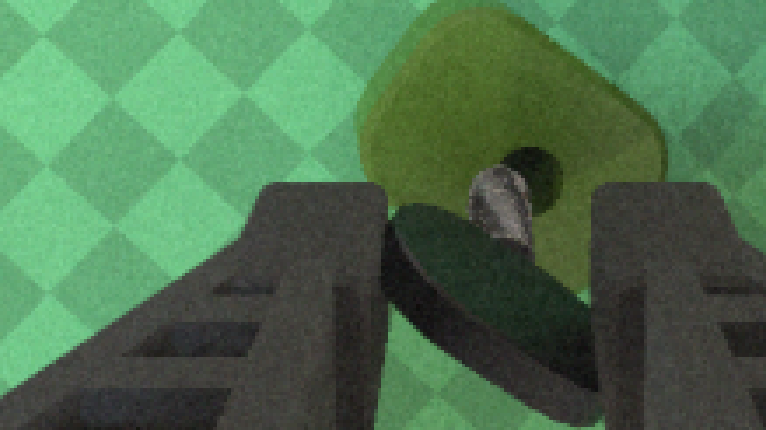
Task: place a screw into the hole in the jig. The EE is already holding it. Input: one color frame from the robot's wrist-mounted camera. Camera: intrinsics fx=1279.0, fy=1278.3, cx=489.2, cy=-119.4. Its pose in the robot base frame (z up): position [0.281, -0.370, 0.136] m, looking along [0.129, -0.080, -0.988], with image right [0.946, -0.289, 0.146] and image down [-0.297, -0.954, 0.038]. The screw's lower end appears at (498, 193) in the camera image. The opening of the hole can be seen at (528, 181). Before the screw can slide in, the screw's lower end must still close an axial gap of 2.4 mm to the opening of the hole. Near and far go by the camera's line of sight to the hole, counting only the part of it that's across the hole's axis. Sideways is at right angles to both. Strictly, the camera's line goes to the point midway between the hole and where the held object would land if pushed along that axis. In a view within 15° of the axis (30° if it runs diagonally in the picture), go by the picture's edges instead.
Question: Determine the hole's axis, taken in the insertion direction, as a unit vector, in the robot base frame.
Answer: [0.00, 0.00, -1.00]
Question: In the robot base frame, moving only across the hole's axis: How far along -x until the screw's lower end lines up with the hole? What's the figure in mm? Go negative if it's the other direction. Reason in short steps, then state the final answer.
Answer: Move right ≈ 3.1 mm, along [0.97, 0.23, 0.00]
Move to the far side ≈ 1.4 mm, along [0.23, -0.97, 0.00]
x: 3.1 × 0.97 + 1.4 × 0.23 = 3.3 mm
So: -3.3
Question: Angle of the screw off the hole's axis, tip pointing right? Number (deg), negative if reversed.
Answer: 11
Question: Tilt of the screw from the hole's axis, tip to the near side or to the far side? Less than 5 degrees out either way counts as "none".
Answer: none
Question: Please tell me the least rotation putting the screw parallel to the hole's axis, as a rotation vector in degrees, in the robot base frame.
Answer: [-4, 10, 0]
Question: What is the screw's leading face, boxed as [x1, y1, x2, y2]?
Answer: [469, 165, 528, 222]
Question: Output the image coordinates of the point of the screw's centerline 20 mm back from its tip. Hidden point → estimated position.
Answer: (500, 291)
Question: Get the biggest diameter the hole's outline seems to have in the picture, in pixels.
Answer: 72
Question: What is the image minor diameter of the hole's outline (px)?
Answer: 68
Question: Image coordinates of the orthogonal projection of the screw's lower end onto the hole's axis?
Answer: (533, 188)
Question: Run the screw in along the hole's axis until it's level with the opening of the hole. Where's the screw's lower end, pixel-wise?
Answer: (495, 186)
